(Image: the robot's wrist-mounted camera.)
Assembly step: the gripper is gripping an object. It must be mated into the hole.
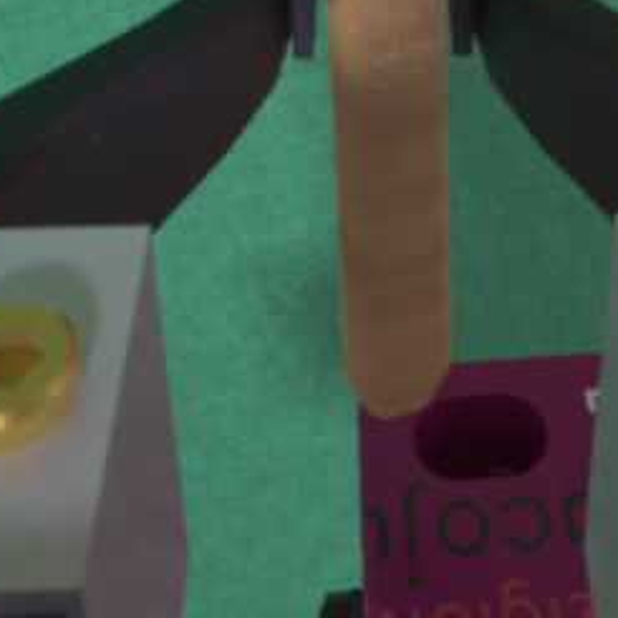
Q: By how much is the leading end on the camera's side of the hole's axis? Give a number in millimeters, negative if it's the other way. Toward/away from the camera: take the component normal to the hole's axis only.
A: 3.7

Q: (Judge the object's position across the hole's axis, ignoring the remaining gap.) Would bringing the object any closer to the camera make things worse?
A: Yes

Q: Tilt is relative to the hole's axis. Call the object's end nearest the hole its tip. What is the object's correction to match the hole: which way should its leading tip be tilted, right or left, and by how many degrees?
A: Left, 2 degrees

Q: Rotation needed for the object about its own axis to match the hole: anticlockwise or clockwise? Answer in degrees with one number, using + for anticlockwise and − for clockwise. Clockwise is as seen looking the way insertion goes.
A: -16

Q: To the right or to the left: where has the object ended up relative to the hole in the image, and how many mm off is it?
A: To the left, 8.0 mm

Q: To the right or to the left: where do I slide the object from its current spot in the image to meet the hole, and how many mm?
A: To the right, 8.0 mm

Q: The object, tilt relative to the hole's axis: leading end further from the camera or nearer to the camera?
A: nearer

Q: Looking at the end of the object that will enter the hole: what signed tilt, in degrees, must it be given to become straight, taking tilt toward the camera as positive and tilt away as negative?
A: -7°

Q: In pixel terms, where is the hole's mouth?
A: (480, 435)

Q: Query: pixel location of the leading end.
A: (399, 399)

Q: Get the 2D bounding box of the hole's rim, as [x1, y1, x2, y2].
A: [412, 393, 547, 480]

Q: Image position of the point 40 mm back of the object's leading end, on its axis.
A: (386, 35)

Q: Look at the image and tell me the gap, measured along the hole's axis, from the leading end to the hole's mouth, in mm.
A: 10.0 mm

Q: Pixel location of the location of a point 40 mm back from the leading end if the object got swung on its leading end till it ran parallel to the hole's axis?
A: (396, 71)

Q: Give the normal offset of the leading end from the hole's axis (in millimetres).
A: 8.8 mm
